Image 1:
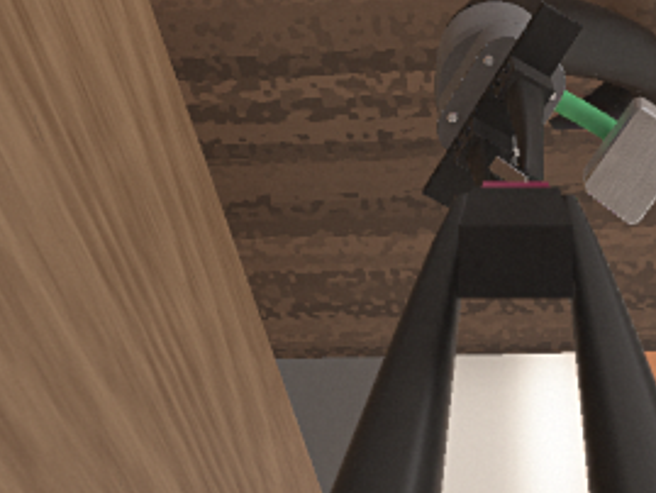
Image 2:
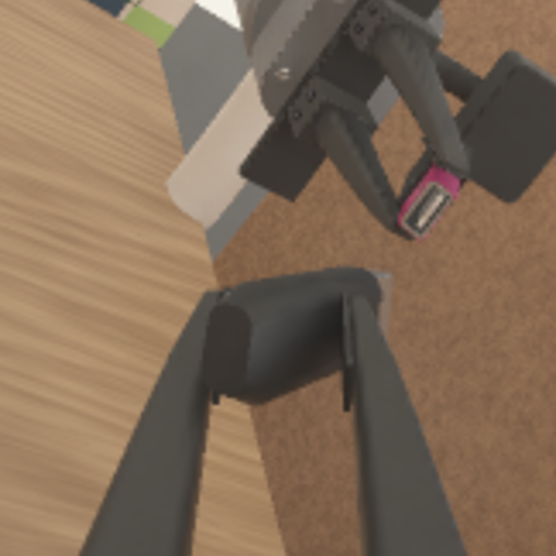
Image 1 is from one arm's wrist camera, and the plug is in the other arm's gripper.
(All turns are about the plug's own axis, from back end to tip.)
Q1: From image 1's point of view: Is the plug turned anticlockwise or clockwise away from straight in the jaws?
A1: Anticlockwise
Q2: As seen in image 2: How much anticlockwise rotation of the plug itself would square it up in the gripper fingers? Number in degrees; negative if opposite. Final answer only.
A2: 7
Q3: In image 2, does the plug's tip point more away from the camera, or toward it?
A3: Away
